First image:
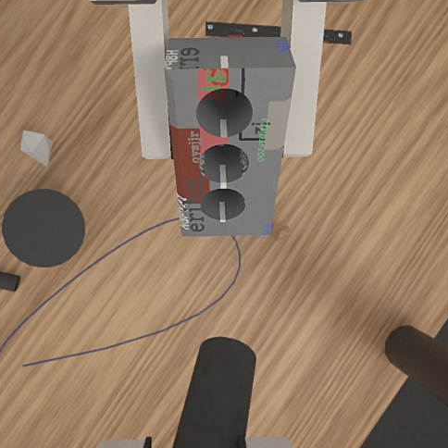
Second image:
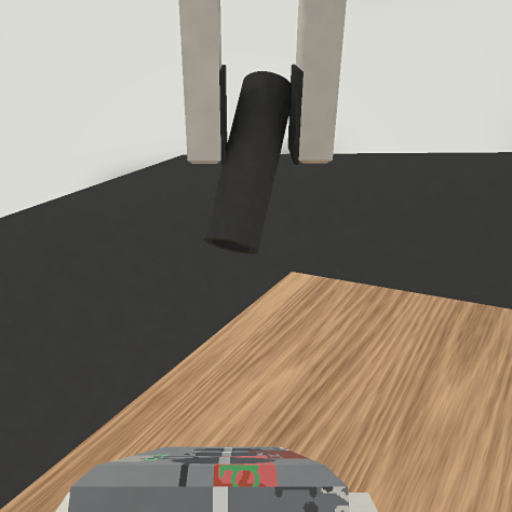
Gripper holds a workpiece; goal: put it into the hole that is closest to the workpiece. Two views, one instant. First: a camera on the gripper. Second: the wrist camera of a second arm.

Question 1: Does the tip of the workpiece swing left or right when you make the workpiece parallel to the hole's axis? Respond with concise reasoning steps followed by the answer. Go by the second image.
Tip at x=230, y=246
50 mm back along its center line: x=264, y=101
If it were straight, that would be at x=231, y=112
The difference has a component of 32.3 px right
At about 2.94 px/mm, that's 32.3 / 2.94 = 11.0 mm
Its tail end leans asin(11.0 / 50) = 13° that way, so its tip points left
=> Right
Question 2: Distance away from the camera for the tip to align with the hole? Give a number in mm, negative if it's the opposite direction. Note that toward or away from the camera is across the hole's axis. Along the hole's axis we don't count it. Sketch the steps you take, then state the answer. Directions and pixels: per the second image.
The second image: tip at x=230, y=246, hole at x=227, y=449
The first image: tip at x=227, y=354, hole at x=222, y=204
Let g be the gap along the axis, d the offset away from the second image's camera, and s the offset to the right in the second image
s ≈ 0.5 mm
In the second image it looks 57.2 mm out along the axis: 1.0 g + 0.04 d = 57.2
In the first image it looks 45.0 mm out along the axis: 0.72 g + 0.69 d - 0.02 s = 45.0
Solving: g = 57.0 mm, d = 5.8 mm
=> -5.8
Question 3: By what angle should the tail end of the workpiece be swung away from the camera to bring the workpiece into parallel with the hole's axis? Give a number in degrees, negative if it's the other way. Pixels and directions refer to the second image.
10
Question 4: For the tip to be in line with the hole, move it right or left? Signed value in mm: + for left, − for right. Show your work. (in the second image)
Tip at x=230, y=246, hole at x=227, y=449
Gap along the axis ≈ 57.0 mm
Pushed straight in, it lands at x=229, y=448
Its miss has a component of 2.1 px right
Scale that way ≈ 3.92 px/mm
Offset = 2.1 / 3.92 = 0.5 mm
=> 0.5
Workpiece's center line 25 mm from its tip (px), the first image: x=209, y=441
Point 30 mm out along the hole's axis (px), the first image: x=225, y=269
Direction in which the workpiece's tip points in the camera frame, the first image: [0.20, -0.60, 0.78]
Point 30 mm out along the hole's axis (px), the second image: x=228, y=329
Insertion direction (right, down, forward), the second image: [0.00, 0.93, -0.38]
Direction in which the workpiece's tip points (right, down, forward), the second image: [-0.22, 0.95, -0.20]
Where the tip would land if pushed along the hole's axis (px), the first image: x=221, y=214
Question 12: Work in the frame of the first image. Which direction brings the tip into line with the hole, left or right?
Right
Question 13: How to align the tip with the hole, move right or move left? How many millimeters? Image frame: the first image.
Right, 0.7 mm
